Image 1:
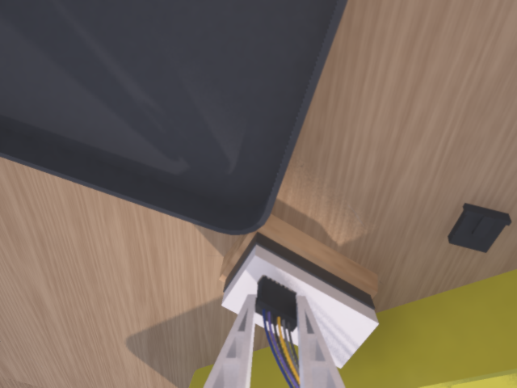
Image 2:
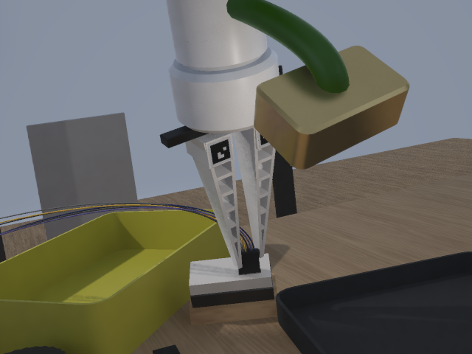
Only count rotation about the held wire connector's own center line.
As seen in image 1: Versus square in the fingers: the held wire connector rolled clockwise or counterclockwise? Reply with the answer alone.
Clockwise
